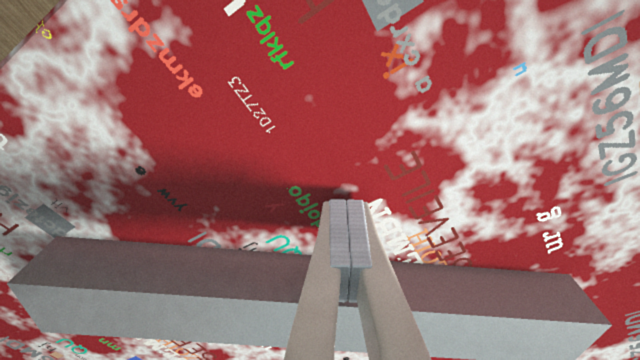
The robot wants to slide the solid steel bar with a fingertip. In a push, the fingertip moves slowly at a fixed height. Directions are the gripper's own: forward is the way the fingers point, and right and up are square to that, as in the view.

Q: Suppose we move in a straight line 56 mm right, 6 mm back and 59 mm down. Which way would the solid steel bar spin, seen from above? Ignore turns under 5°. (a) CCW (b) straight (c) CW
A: c
